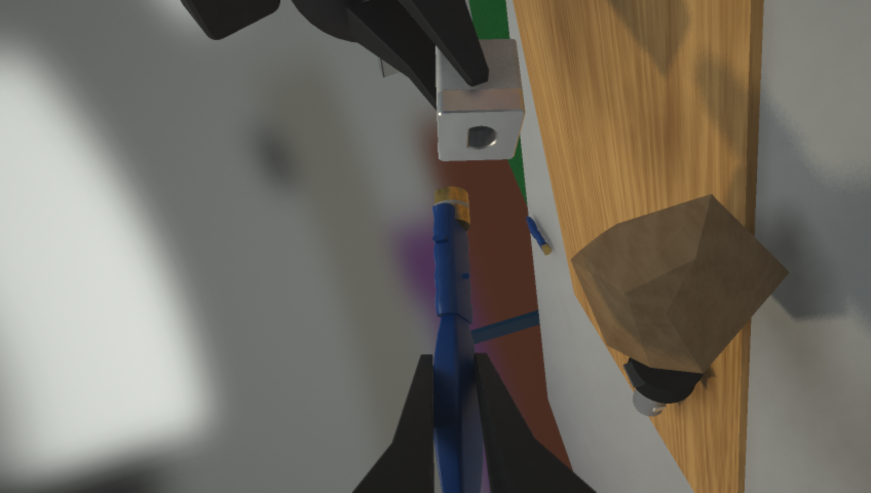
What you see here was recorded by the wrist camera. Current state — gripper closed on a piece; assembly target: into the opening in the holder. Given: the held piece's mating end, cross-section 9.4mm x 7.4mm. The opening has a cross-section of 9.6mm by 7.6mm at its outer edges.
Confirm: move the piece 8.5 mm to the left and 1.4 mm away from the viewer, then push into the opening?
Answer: Not yet. That move goes the wrong way. Roll the piece 22° clockwise, as seen from its rear end. Move the piece 8.5 mm to the right and 1.4 mm away from the viewer. Then slide it straight in.
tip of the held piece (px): (449, 195)
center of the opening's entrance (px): (478, 138)
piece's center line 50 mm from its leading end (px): (458, 403)
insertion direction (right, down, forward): [-0.03, -0.92, 0.39]
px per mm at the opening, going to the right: 3.7
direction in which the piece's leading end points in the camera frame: [-0.03, -0.92, 0.39]
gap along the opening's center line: 17.8 mm
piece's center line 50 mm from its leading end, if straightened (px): (458, 403)
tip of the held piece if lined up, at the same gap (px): (483, 195)
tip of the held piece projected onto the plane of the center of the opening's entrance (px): (447, 137)
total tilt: 0°
